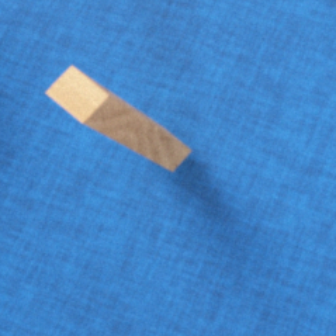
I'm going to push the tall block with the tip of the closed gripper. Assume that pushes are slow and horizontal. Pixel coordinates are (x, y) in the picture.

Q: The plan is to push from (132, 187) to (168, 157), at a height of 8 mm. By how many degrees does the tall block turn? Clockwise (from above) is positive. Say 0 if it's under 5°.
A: -37
